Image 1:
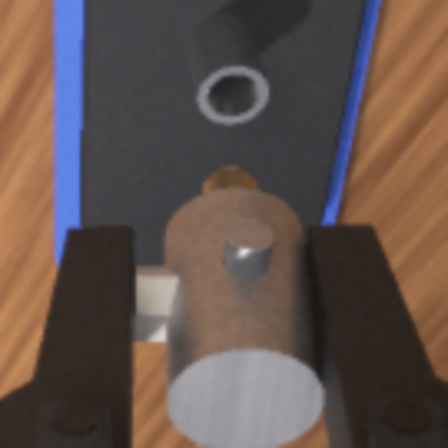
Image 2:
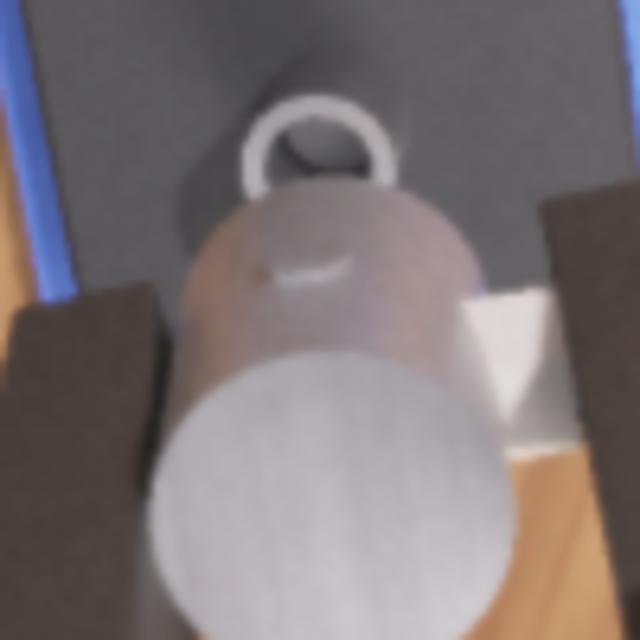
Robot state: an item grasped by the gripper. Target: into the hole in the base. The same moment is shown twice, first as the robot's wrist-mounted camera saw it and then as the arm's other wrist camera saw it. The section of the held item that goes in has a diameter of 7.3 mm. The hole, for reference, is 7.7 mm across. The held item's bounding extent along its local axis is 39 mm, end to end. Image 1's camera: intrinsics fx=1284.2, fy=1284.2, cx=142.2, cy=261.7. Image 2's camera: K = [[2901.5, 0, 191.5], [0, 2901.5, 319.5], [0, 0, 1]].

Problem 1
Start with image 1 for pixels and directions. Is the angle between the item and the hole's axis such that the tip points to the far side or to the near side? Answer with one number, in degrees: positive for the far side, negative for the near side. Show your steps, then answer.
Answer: If it were straight, the item would be seen about 42° from end-on
It's seen about 40° from end-on
Its rear end leans 42 - 40 = 2° to the near side, so its tip points to the far side
Answer: +2
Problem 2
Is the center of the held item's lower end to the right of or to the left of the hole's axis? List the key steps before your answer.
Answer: Tip at [229, 180], hole at [233, 95]
Gap along the axis ≈ 18.7 mm
Pushed straight in, it lands at [211, 97]
Its miss has a component of 21.5 px left
Scale that way ≈ 6.88 px/mm
Offset = 21.5 / 6.88 = 3.1 mm
Answer: Left
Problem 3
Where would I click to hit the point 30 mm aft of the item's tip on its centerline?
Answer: [240, 342]
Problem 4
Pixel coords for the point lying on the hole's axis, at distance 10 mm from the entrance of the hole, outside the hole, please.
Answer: [243, 138]
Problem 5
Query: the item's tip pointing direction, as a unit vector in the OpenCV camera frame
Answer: [0.00, -0.69, 0.73]
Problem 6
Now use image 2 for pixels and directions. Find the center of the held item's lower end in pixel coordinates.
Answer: [336, 253]
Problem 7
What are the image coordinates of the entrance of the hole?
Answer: [318, 170]
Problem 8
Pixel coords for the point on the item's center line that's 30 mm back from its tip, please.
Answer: [333, 445]
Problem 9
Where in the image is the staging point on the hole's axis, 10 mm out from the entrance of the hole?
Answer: [301, 217]
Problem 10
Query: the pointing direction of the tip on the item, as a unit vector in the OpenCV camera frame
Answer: [0.05, -0.35, 0.93]
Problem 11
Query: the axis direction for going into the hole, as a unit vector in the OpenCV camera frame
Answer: [0.15, -0.35, 0.92]
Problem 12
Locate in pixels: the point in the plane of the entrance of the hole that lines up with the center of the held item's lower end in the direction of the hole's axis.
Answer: [364, 161]
